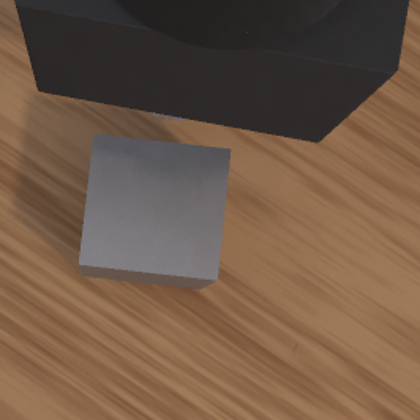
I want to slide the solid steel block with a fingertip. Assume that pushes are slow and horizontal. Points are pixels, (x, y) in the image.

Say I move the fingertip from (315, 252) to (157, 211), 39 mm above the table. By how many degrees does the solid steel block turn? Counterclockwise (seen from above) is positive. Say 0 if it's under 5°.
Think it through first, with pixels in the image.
In the image, it goes mostly left.
The center of mass is at (150, 217). Projected to the push's height, it's at (153, 211).
The push's line passes through the center of mass.
Pushing left, through the center of mass, slides it with almost no turn.
Answer: 0
